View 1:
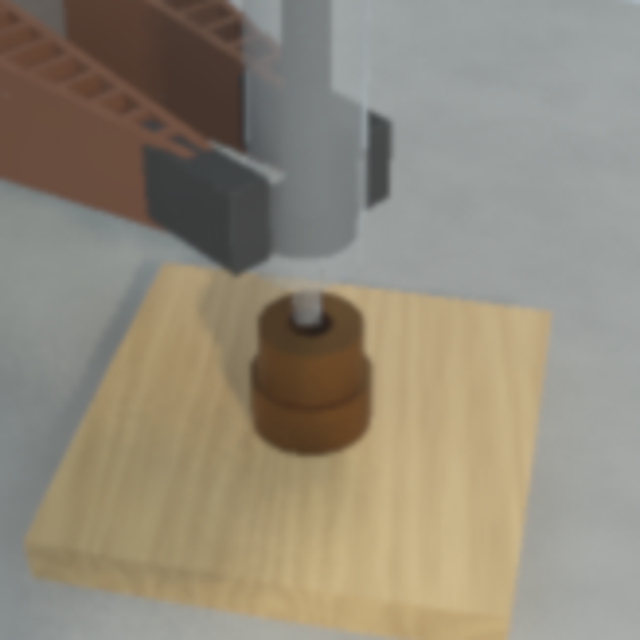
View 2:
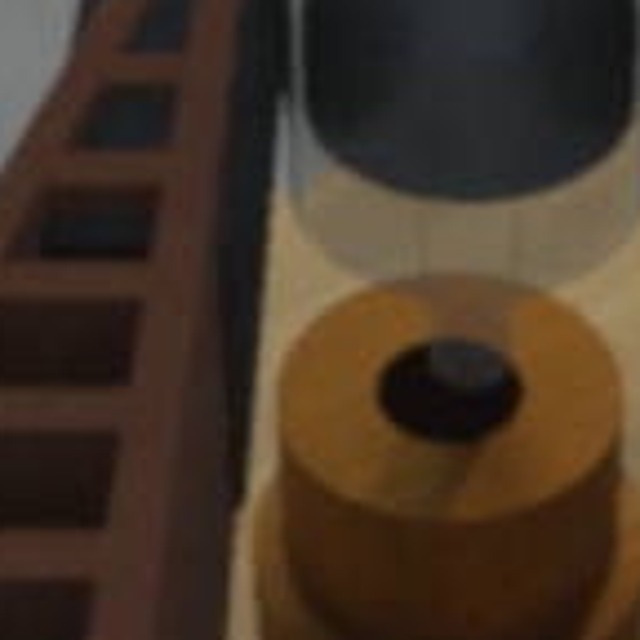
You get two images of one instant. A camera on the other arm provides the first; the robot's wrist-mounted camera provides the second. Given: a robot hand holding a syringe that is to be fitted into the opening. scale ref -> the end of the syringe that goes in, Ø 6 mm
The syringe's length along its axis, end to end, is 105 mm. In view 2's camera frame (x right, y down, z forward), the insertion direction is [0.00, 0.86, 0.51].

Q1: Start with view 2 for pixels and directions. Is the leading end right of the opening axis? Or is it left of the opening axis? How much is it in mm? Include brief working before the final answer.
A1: Leading end at (470, 360), opening at (449, 389)
Gap along the axis ≈ 2.2 mm
Pushed straight in, it lands at (470, 386)
Its miss has a component of 21.1 px right
Scale that way ≈ 15.99 px/mm
Offset = 21.1 / 15.99 = 1.3 mm
Answer: Right, 1.3 mm
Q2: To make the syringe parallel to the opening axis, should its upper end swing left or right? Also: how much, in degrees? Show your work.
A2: Leading end at (470, 360)
20 mm back along its center line: (469, 106)
If it were straight, that would be at (469, 106)
The difference has a component of 0.2 px right
At about 17.07 px/mm, that's 0.2 / 17.07 = 0.0 mm
Its upper end leans asin(0.0 / 20) = 0° that way
Answer: 0°
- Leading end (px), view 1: (306, 317)
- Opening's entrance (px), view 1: (310, 322)
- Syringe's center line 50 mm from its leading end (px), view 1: (306, 95)
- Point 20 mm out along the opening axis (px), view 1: (310, 240)
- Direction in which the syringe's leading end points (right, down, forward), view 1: [-0.04, 0.75, 0.66]
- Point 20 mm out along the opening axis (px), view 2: (447, 139)
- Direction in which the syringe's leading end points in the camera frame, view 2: [0.00, 0.86, 0.51]
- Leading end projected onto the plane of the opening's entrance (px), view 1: (306, 326)
